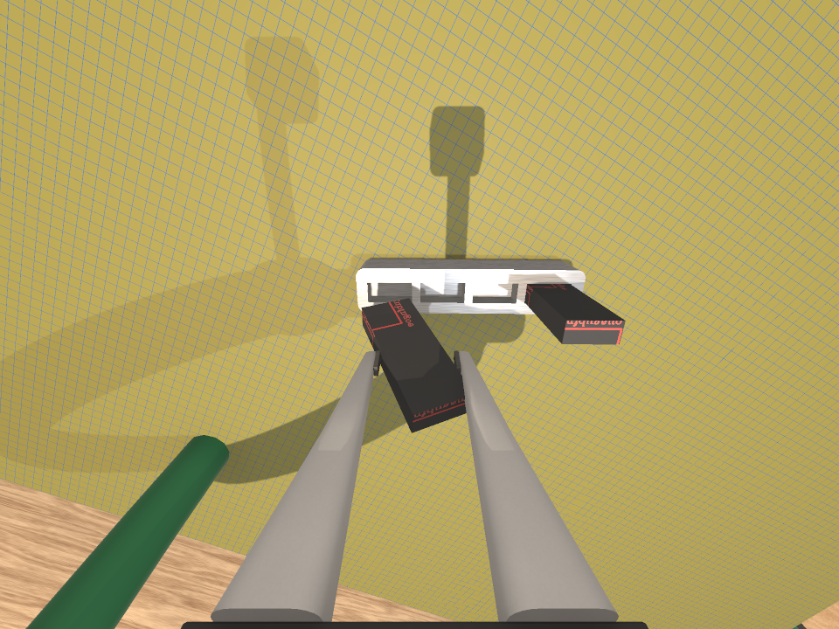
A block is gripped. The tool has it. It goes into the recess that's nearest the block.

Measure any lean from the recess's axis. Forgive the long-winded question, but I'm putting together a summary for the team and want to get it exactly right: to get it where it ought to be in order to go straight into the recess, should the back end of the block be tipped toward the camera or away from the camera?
Toward
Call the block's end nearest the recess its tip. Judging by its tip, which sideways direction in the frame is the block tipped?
Left
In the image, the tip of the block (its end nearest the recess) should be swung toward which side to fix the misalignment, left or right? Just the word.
right
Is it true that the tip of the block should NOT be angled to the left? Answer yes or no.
yes
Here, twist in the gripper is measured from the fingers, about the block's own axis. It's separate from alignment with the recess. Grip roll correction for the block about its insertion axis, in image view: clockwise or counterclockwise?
counterclockwise
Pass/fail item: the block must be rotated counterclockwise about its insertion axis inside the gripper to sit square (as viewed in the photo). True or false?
True
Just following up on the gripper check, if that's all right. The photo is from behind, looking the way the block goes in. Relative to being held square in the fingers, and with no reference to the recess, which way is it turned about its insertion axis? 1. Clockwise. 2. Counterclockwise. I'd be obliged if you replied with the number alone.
1
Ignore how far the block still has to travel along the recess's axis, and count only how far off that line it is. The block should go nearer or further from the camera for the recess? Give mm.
Nearer, 2.5 mm.
